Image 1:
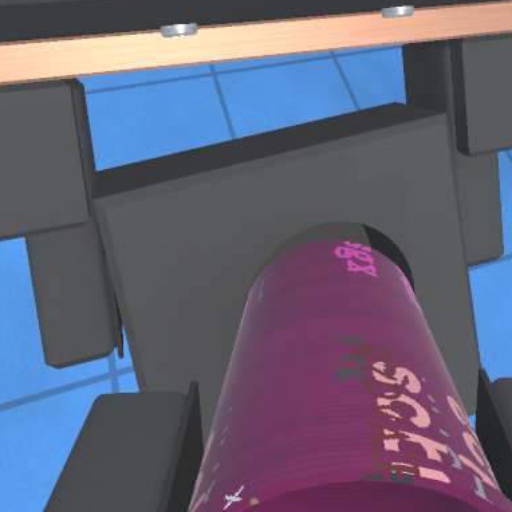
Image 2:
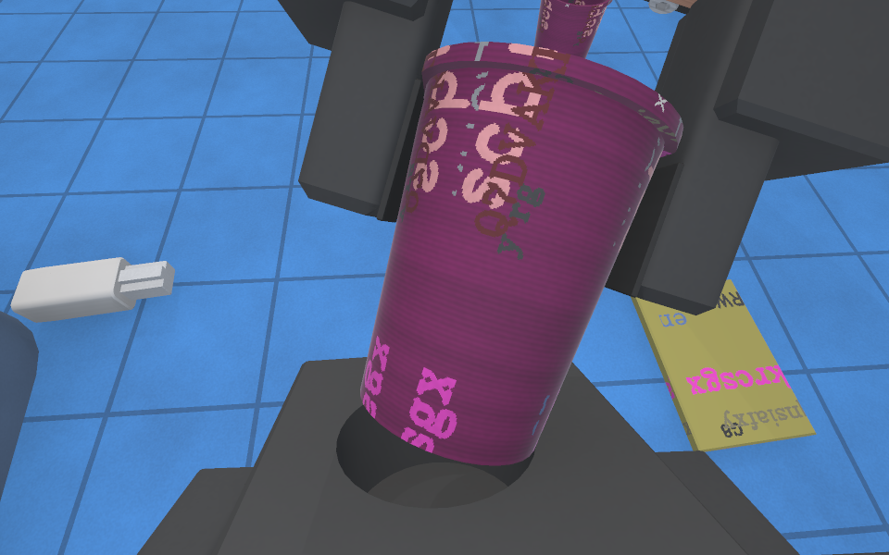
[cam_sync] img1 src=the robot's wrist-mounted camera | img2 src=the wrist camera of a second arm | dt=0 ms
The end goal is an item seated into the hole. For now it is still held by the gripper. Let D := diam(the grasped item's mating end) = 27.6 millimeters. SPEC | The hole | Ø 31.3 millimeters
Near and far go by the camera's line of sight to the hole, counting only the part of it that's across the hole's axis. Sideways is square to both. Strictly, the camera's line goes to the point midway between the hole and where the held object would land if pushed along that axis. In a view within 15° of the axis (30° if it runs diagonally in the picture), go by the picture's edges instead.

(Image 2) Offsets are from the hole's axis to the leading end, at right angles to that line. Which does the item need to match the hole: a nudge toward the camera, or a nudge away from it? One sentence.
It needs a nudge away from the camera.
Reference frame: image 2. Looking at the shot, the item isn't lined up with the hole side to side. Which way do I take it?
Left
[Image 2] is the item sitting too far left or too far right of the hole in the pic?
too far right
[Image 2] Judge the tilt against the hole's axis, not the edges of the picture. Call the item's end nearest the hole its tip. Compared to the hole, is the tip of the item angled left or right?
Left.
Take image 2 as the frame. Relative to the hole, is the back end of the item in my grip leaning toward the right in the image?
Yes
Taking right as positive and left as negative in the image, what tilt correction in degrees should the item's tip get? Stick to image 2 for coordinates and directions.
18°
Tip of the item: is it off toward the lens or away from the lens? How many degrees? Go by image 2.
Toward the lens, 8°
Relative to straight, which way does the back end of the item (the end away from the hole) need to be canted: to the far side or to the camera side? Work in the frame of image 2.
Camera side
